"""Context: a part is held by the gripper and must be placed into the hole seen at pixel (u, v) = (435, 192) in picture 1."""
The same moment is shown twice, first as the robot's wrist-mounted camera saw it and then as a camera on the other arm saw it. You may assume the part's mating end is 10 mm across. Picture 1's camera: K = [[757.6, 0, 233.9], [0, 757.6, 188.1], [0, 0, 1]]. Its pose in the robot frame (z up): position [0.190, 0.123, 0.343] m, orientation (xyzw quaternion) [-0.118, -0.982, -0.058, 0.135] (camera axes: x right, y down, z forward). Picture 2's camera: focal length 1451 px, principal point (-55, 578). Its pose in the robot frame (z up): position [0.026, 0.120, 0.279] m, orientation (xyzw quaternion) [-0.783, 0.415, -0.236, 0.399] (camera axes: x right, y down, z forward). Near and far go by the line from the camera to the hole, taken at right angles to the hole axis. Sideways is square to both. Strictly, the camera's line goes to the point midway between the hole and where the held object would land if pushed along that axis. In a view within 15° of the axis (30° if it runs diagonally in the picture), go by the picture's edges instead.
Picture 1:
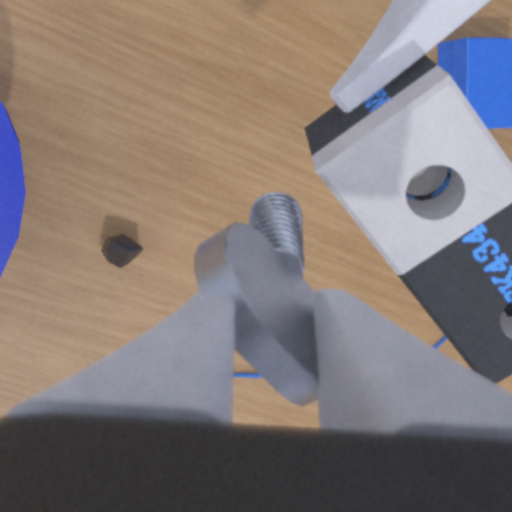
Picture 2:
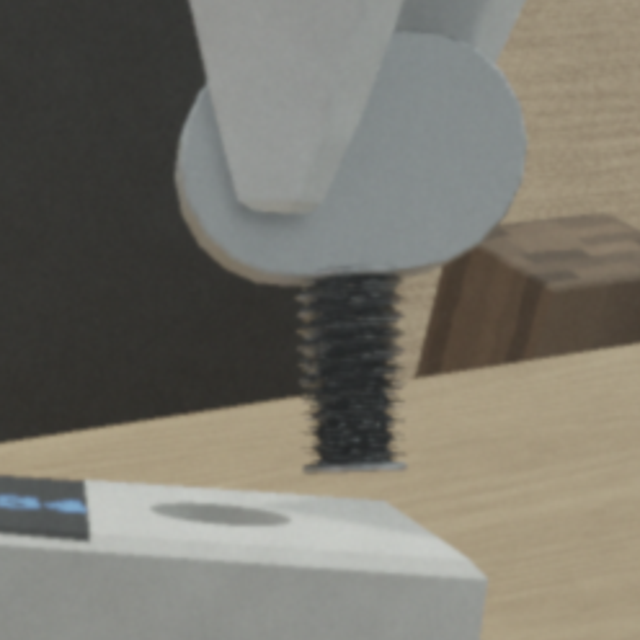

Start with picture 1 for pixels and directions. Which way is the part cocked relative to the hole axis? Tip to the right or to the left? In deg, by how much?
right, 6 degrees
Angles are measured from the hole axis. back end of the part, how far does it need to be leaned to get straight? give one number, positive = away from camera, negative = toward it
-8°
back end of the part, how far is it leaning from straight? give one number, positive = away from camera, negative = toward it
+8°
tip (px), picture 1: (275, 213)
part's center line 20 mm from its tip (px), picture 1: (274, 277)
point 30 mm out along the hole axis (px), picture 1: (482, 263)
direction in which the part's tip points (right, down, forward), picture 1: [0.06, -0.50, 0.86]
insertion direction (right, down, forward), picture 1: [0.02, -0.34, 0.94]
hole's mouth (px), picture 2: (220, 514)
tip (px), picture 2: (354, 472)
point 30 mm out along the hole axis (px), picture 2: (259, 113)
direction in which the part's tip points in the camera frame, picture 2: [0.04, 1.00, 0.06]
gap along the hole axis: 1.0 mm
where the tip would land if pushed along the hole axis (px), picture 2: (353, 482)
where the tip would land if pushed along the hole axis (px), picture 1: (275, 211)
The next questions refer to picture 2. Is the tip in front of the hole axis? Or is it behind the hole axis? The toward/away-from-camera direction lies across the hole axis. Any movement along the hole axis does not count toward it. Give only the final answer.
behind
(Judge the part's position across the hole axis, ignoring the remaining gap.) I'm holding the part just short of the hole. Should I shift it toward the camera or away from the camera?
I should shift it toward the camera.
